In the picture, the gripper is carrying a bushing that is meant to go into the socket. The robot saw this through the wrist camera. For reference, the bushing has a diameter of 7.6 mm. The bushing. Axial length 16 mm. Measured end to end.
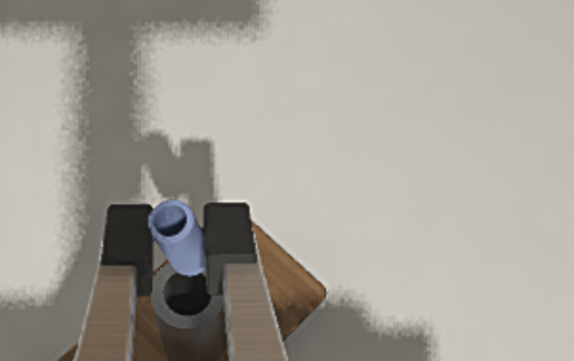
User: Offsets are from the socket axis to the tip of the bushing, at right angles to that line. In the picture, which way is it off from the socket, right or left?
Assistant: right

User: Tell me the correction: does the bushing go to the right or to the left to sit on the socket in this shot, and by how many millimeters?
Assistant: To the left, 1.5 millimeters

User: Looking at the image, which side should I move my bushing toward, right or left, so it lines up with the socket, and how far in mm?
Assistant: Left, 1.5 mm

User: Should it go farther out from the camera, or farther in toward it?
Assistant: Farther out from the camera, 0.7 mm.

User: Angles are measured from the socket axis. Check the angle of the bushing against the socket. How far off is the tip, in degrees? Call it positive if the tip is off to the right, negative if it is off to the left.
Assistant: +10°
